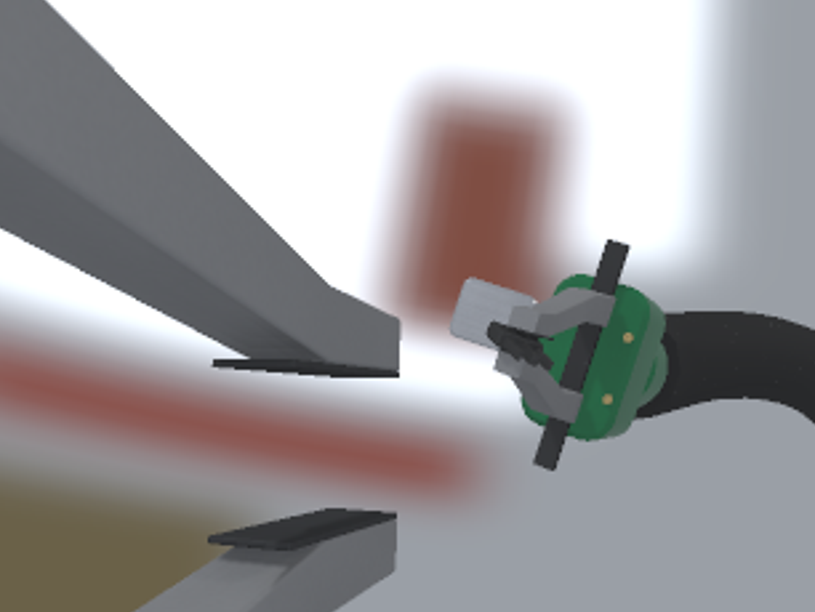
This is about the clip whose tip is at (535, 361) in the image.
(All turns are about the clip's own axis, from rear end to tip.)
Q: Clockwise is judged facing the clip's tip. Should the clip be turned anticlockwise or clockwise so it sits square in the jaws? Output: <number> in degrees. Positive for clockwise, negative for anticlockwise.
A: -2
